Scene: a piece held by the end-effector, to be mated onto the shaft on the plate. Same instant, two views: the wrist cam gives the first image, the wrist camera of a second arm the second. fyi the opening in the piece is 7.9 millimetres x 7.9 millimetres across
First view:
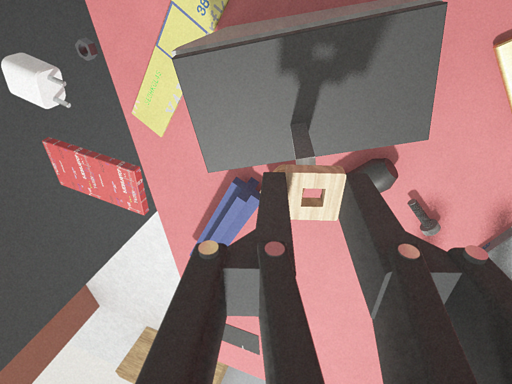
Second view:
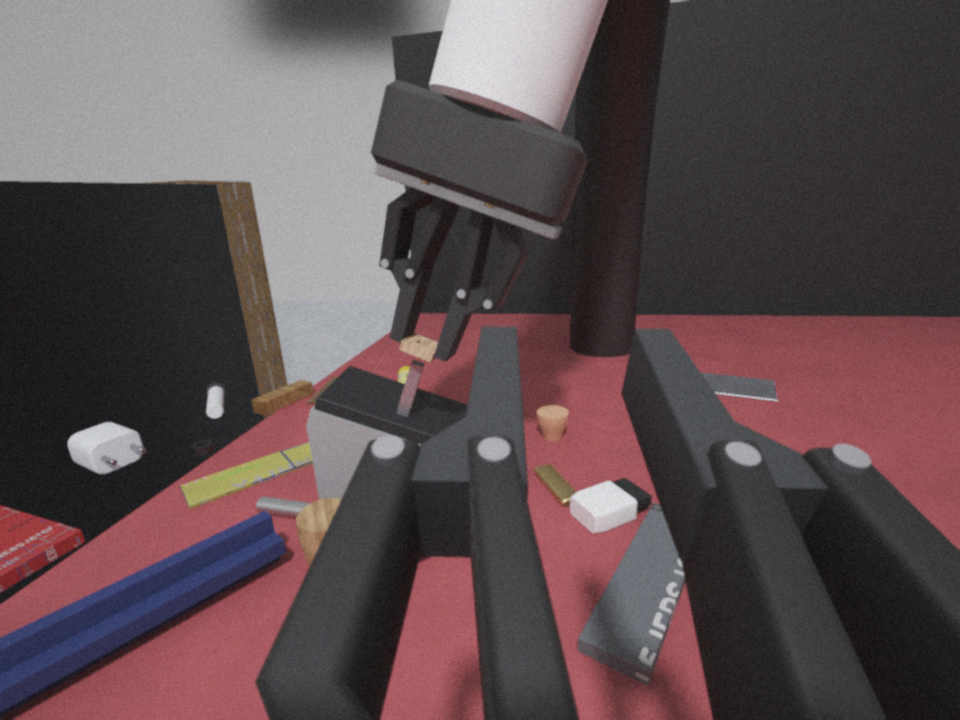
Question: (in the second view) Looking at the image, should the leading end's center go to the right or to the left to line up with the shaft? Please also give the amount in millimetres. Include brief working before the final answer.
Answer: Leading end at (421, 352), shaft at (418, 363)
Gap along the axis ≈ 9.0 mm
Pushed straight on, it lands at (417, 366)
Its miss has a component of 0.1 px to the left
Scale that way ≈ 1.72 px/mm
Offset = 0.1 / 1.72 = 0.1 mm
=> 0.1 mm right

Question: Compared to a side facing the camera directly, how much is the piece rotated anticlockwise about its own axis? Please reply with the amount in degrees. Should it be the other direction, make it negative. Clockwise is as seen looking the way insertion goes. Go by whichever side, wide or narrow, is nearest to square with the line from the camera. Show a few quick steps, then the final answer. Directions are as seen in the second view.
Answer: Across its leading end, its midline runs from (405, 345) to (436, 358)
Square to the camera, that would run from (404, 347) to (438, 356)
So it's rolled about 17° clockwise
=> -17

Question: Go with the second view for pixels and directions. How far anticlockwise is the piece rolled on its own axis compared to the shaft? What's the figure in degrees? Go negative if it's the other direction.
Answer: -11

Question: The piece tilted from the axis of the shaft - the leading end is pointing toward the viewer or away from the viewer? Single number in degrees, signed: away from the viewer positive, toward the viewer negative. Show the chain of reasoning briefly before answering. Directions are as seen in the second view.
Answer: Leading end at (421, 352)
10 mm back along its center line: (425, 336)
If it were straight, that would be at (425, 336)
The difference has a component of 0.0 px away from the viewer
At about 0.56 px/mm, that's 0.0 / 0.56 = 0.0 mm
Its rear end leans asin(0.0 / 10) = 0° that way
=> 0

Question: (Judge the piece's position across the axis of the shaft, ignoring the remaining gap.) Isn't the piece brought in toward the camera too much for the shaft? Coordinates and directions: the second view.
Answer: Yes

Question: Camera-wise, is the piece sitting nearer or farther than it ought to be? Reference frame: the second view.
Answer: nearer

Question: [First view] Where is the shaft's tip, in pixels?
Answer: (306, 166)

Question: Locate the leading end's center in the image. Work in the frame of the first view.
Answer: (311, 188)

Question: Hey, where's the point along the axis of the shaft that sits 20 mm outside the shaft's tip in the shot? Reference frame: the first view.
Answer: (312, 196)

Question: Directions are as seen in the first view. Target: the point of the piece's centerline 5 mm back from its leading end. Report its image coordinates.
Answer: (312, 196)

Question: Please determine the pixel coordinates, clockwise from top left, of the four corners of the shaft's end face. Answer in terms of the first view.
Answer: (295, 159), (315, 156), (316, 172), (298, 175)

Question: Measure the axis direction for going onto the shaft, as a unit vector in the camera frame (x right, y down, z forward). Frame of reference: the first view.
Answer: [0.03, -0.57, 0.82]

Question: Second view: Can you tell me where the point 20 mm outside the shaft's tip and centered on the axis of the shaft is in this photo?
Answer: (427, 332)

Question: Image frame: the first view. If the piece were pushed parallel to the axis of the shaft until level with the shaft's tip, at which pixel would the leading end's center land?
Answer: (308, 175)

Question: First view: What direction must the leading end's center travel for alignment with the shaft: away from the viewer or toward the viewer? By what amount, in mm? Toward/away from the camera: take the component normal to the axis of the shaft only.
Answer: 4.4 mm toward

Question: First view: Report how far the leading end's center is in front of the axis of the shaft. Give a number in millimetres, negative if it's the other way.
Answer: -4.4

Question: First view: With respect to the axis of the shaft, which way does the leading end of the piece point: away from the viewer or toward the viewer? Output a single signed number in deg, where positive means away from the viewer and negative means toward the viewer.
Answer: 0
